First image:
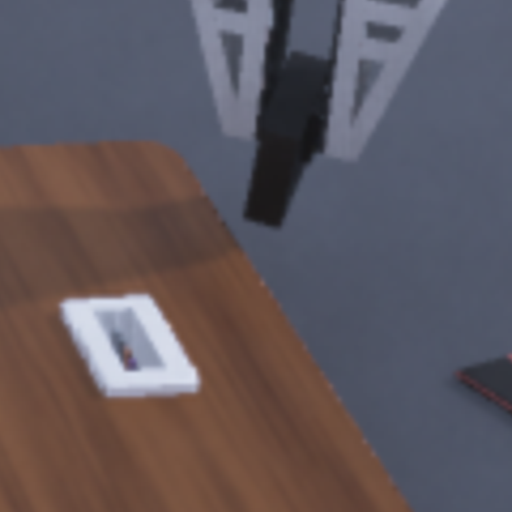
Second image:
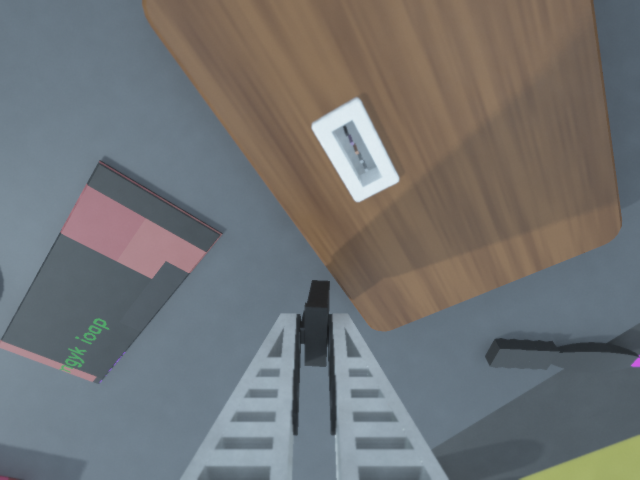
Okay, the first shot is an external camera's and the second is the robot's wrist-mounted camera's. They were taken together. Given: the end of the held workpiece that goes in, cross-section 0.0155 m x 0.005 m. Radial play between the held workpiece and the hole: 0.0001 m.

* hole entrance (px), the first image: (129, 338)
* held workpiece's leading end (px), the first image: (276, 189)
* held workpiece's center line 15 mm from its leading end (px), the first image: (294, 101)
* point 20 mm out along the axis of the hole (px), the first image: (141, 190)
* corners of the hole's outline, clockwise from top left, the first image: (91, 310), (132, 307), (167, 368), (125, 371)
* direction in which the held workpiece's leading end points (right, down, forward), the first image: [-0.08, 0.75, 0.66]
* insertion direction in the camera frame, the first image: [-0.04, 0.90, 0.43]
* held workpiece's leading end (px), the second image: (320, 304)
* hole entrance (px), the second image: (357, 155)
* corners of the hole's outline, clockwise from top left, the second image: (331, 131), (352, 119), (382, 177), (362, 187)
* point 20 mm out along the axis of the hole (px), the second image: (371, 198)
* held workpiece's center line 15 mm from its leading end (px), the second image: (315, 334)
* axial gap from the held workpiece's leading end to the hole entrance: 2.3 mm
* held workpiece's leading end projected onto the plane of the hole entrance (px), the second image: (320, 298)
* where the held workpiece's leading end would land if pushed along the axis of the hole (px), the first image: (274, 204)
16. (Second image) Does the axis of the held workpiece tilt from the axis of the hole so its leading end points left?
no
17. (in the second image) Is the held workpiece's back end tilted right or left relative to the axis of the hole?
left
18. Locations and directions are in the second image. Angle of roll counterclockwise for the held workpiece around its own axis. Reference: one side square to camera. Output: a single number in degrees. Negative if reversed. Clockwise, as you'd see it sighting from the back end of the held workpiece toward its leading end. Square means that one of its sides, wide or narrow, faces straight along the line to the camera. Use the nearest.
7
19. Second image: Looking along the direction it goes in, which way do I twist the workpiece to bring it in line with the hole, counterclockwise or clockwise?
Twist it 30° counterclockwise.
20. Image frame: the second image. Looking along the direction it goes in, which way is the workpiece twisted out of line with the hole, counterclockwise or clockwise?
It's twisted 30° clockwise out of line.
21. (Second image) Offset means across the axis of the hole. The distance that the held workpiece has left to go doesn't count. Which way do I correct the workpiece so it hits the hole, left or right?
right
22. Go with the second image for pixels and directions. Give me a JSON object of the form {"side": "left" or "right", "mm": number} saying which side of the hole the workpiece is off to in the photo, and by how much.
{"side": "left", "mm": 14.7}
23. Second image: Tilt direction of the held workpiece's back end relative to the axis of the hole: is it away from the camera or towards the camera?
towards
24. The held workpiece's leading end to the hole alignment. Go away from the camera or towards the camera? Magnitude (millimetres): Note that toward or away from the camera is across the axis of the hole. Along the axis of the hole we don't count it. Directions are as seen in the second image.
towards, 42.0 mm
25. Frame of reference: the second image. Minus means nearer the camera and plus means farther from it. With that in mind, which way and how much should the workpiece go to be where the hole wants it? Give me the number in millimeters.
-42.0 mm
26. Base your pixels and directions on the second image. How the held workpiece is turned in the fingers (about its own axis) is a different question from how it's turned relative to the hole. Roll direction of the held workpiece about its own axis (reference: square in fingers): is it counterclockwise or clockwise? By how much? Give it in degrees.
0°
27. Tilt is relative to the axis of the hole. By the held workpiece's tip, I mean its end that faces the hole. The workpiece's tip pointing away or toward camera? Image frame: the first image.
away
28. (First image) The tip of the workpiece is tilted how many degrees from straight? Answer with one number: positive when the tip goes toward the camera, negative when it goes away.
-16°
